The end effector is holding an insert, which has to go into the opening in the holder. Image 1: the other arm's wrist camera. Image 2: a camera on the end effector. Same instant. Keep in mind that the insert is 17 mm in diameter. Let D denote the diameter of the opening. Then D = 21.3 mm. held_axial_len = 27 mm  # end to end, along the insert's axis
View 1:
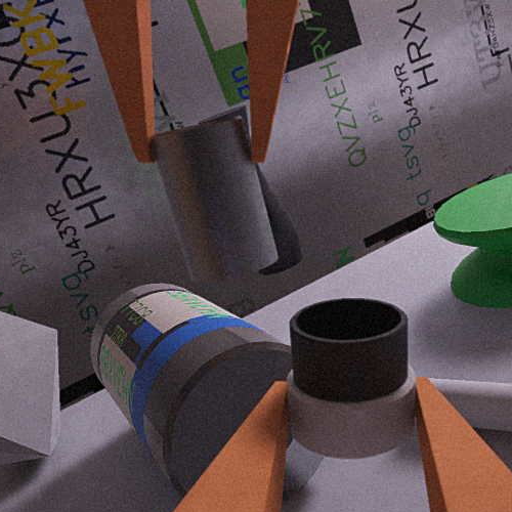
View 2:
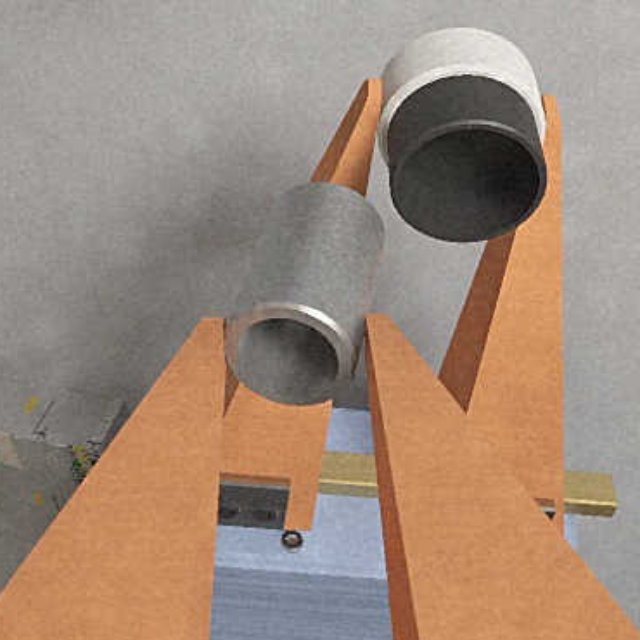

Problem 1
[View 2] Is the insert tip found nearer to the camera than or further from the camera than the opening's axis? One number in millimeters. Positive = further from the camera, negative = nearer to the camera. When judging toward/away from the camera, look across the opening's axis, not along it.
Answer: -2.8
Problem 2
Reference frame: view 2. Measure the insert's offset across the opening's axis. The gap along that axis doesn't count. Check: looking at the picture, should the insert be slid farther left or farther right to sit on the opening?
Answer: Farther right
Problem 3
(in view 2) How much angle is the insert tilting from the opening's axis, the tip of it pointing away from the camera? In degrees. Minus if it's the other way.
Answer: 6
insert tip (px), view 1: [235, 267]
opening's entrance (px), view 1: [348, 318]
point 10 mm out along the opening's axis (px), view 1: [346, 270]
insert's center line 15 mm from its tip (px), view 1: [213, 190]
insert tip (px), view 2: [326, 231]
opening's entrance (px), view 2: [468, 185]
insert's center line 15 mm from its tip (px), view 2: [306, 297]
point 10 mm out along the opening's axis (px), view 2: [474, 229]
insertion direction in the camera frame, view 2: [0.04, -0.62, 0.79]
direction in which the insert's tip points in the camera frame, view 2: [0.20, -0.53, 0.82]
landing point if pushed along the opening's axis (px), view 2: [327, 179]
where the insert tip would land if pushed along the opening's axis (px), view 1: [241, 325]
